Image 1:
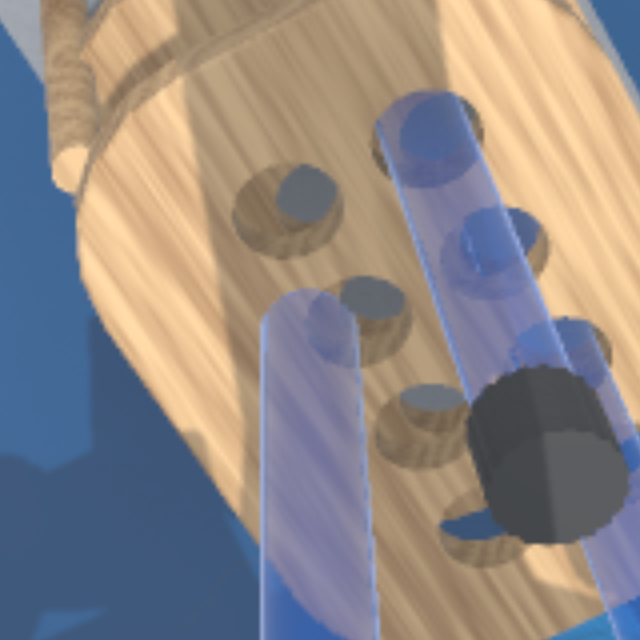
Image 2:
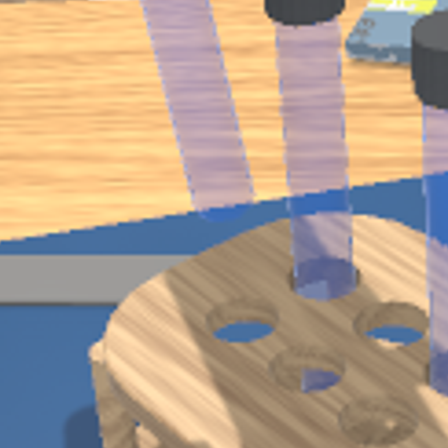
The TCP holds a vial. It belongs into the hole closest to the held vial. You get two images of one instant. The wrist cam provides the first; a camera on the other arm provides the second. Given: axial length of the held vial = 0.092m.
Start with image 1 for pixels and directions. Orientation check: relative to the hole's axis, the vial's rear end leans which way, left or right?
left
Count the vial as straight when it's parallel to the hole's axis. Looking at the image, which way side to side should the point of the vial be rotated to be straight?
Left
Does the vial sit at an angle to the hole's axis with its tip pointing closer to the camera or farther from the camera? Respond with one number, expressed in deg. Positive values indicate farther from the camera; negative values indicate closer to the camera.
2
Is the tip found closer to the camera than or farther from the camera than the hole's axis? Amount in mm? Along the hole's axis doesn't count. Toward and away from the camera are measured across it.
closer, 0.2 mm
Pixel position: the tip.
(308, 327)
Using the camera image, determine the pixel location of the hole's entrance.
(288, 211)
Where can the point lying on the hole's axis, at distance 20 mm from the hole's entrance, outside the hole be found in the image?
(318, 333)
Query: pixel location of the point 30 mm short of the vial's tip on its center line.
(317, 553)
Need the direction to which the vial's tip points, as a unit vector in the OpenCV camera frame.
[0.06, -0.44, 0.89]
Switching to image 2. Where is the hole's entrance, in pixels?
(242, 319)
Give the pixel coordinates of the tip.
(225, 205)
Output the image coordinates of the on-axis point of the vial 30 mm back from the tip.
(177, 9)
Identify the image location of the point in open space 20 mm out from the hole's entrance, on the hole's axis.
(230, 198)
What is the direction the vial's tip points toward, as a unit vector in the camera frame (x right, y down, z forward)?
[0.24, 0.81, 0.54]
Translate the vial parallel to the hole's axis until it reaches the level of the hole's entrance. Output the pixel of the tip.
(237, 320)
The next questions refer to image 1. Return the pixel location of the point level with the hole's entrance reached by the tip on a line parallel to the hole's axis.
(280, 211)
